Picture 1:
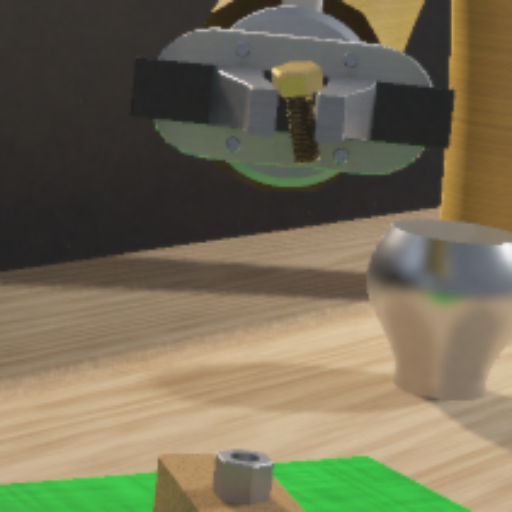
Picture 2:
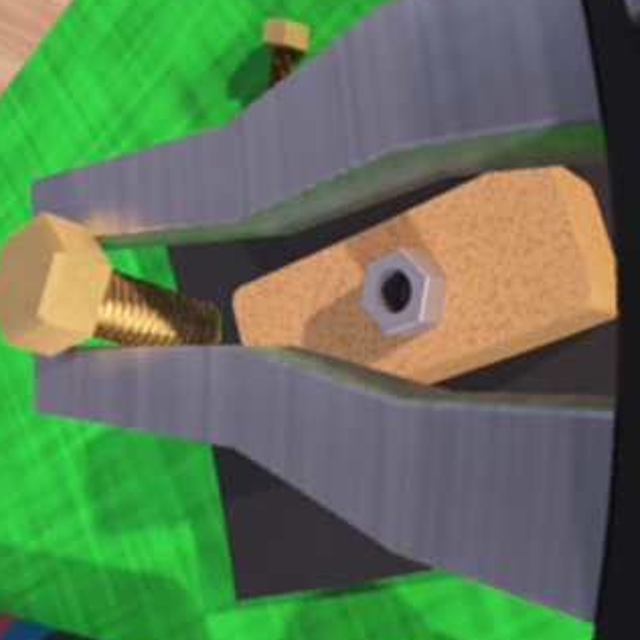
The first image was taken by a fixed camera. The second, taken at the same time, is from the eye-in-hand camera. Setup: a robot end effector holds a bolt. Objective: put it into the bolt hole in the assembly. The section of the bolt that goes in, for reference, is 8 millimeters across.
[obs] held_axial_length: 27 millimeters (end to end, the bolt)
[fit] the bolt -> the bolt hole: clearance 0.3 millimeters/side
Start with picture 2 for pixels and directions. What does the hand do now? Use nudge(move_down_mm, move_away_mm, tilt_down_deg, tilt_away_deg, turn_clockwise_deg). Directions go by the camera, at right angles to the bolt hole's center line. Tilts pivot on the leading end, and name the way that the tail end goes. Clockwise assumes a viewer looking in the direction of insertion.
nudge(-8.0, 12.3, 12, -10, 0)
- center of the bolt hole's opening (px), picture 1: (244, 456)
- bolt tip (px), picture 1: (306, 160)
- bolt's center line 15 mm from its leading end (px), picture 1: (300, 109)
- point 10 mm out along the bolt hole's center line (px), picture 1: (248, 422)
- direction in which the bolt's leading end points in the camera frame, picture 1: [0.13, 0.96, 0.25]
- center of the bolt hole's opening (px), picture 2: (392, 291)
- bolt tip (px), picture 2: (199, 334)
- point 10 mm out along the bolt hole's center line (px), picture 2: (372, 288)
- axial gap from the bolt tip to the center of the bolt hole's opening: 83.8 mm
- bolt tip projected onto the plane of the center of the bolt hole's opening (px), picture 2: (446, 338)
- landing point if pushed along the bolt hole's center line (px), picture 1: (276, 448)
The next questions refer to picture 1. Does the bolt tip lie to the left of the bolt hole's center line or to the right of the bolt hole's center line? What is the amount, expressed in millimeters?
8.6 mm right
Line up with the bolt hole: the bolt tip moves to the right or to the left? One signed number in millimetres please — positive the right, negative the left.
-8.6
